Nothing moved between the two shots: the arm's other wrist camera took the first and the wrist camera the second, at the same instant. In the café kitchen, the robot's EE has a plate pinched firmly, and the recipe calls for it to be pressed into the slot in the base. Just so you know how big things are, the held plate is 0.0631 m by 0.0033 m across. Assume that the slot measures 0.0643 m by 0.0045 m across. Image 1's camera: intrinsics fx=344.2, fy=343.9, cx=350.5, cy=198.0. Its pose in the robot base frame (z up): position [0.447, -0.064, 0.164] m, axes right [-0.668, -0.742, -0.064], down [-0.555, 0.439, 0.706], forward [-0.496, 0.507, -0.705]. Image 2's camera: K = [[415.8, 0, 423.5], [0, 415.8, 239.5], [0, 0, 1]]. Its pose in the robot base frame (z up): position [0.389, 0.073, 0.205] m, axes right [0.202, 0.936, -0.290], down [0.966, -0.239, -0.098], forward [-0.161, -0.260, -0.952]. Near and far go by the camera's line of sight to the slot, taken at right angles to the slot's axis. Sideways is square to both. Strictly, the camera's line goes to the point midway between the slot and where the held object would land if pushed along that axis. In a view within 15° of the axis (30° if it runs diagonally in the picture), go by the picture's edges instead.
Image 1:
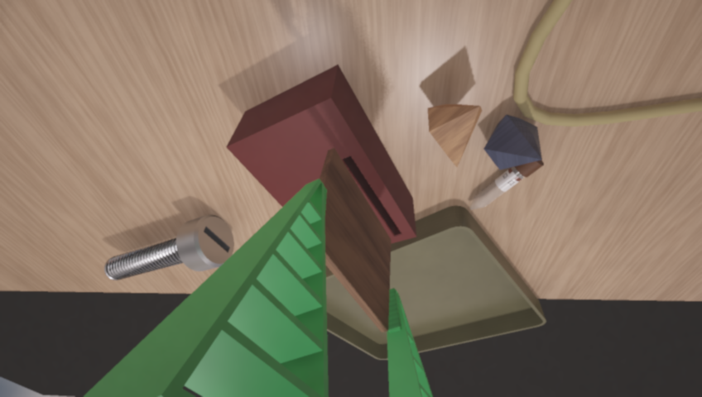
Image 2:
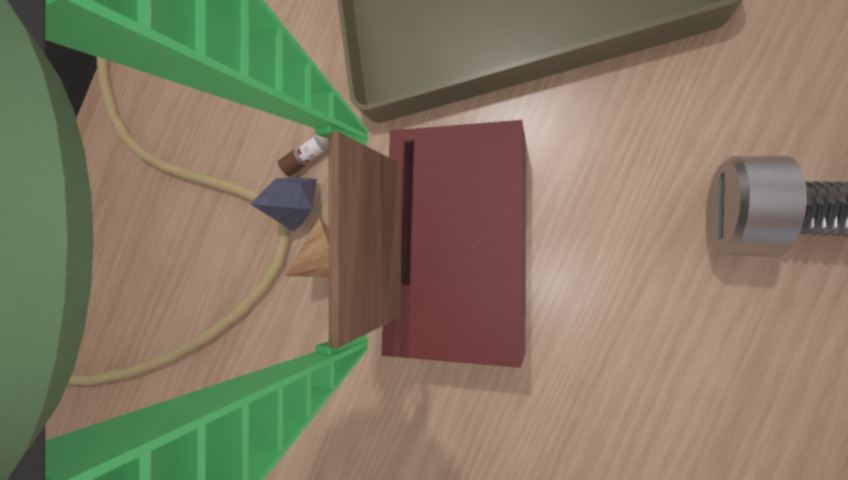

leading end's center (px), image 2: (397, 240)
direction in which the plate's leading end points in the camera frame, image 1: [0.11, -0.64, 0.76]
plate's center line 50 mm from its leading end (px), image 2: (338, 240)
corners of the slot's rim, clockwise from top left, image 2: (404, 141), (413, 141), (409, 285), (399, 284)
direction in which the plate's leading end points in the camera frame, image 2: [0.29, 0.00, 0.96]
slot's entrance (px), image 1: (374, 200)
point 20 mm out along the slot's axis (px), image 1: (374, 229)
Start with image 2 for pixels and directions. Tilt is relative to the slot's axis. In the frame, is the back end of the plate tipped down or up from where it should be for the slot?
down
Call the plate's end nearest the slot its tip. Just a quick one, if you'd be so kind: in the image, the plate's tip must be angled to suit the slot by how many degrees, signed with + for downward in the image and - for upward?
+5°
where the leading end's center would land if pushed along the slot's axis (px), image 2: (405, 242)
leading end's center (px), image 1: (362, 198)
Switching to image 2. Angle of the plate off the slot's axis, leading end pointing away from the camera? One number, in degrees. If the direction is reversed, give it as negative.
2
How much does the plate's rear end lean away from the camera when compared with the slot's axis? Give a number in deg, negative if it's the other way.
-2
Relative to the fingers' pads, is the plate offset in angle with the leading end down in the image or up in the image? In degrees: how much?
0°
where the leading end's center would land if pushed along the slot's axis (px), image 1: (363, 184)
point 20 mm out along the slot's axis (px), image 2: (389, 203)
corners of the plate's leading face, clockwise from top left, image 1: (328, 150), (334, 147), (391, 239), (385, 240)
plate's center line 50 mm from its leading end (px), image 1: (351, 282)
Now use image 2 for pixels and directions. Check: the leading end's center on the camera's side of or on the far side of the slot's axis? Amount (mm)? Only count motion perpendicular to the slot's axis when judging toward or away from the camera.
camera's side, 4.9 mm
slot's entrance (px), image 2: (406, 212)
